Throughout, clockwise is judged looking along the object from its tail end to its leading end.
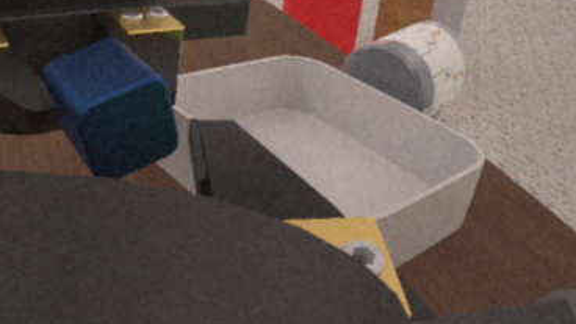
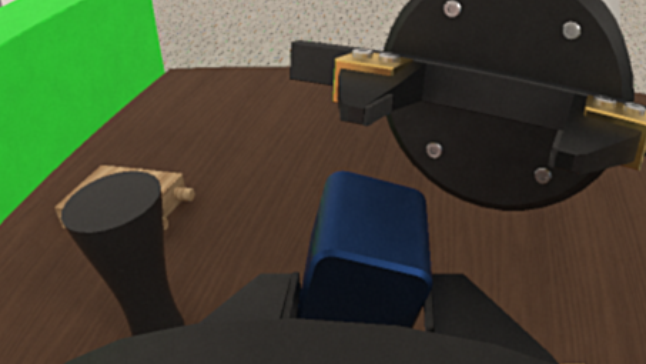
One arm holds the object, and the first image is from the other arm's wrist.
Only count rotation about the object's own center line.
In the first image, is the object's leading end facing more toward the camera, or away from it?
Toward

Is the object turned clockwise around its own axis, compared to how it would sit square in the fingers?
Yes

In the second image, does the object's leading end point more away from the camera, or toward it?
Away
